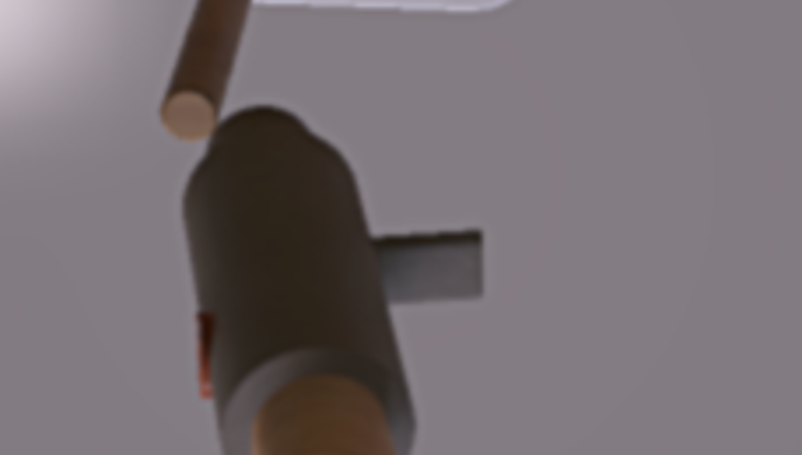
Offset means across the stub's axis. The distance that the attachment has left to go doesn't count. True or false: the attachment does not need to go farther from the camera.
False
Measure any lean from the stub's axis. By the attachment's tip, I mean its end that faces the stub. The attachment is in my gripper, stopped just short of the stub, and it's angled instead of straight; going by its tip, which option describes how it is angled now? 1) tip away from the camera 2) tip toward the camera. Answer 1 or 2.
1
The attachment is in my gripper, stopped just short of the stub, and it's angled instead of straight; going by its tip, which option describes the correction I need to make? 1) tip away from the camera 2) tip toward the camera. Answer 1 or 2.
2
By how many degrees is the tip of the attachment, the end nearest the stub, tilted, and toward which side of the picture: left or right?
10° to the left
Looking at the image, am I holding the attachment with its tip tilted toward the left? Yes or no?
Yes
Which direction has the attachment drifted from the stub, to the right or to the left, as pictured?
It has drifted to the right.
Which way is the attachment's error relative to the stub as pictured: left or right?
Right
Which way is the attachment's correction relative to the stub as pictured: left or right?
Left
